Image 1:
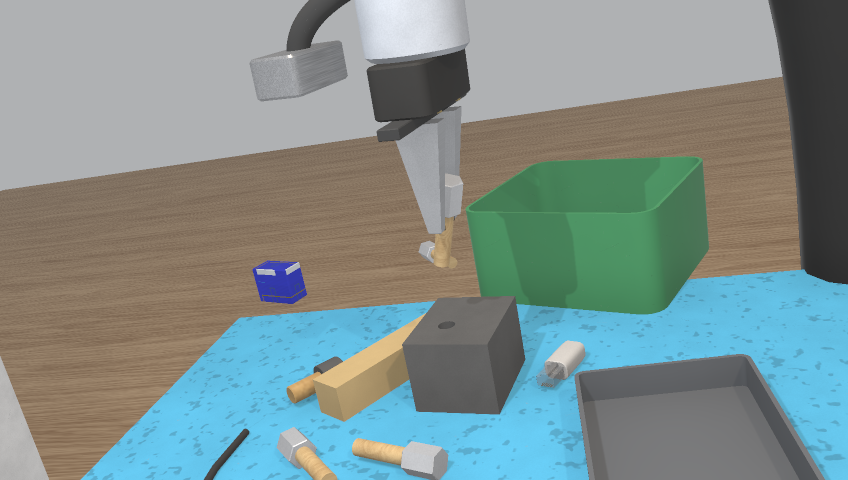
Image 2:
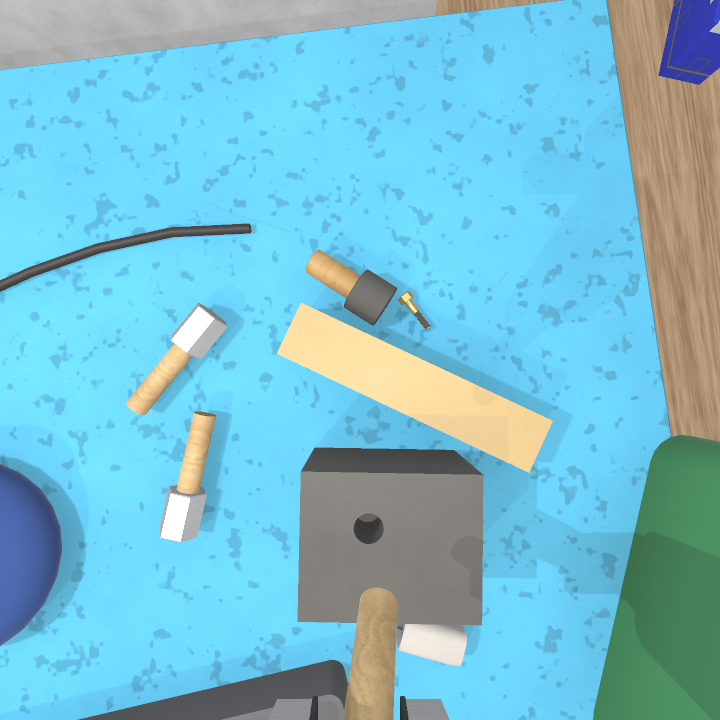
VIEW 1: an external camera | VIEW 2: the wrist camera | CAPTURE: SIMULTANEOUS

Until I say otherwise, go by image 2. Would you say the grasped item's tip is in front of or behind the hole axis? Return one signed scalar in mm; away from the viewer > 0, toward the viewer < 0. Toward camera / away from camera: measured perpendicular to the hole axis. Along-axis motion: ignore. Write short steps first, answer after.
Image 2: leading end at (378, 602), hole at (368, 528)
Image 1: leading end at (441, 262), hole at (446, 325)
Let g be the gap along the axis, d the offset away from image 2's camera, and s the offset to the right in image 2
s ≈ 1.5 mm
In image 2 it looks 18.4 mm out along the axis: 0.36 g + 0.93 d - 0.01 s = 18.4
In image 1 it looks 37.5 mm out along the axis: 0.91 g - 0.13 d + 0.39 s = 37.5
Solving: g = 41.1 mm, d = 3.9 mm
=> 3.9
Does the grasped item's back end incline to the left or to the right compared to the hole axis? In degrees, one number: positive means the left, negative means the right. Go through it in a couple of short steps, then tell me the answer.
Leading end at (378, 602)
20 mm back along its center line: (371, 678)
If it were straight, that would be at (382, 654)
The difference has a component of 12.5 px to the left
At about 4.55 px/mm, that's 12.5 / 4.55 = 2.7 mm
Its back end leans asin(2.7 / 20) = 8° that way, so its leading end points to the right
=> 8
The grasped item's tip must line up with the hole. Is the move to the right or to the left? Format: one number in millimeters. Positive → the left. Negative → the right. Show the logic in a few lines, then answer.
Leading end at (378, 602), hole at (368, 528)
Gap along the axis ≈ 41.2 mm
Pushed straight in, it lands at (373, 539)
Its miss has a component of 4.0 px to the right
Scale that way ≈ 2.73 px/mm
Offset = 4.0 / 2.73 = 1.5 mm
=> 1.5
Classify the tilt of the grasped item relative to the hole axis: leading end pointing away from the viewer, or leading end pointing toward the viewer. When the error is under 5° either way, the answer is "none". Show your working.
If it were straight, the grasped item would be seen about 29° from end-on
It's seen about 46° from end-on
Its back end leans 46 - 29 = 17° away from the viewer, so its leading end points toward the viewer
=> Toward
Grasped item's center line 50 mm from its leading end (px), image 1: (447, 189)
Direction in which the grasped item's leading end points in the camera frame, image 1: [-0.06, 0.86, 0.50]
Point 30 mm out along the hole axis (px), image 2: (370, 567)
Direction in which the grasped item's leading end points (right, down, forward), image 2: [0.12, -0.26, 0.96]
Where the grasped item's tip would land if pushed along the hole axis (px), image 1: (453, 323)
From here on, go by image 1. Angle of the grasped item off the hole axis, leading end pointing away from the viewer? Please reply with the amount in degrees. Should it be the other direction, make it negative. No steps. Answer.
13
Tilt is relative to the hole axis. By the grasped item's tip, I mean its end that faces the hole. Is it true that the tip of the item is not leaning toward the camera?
Yes
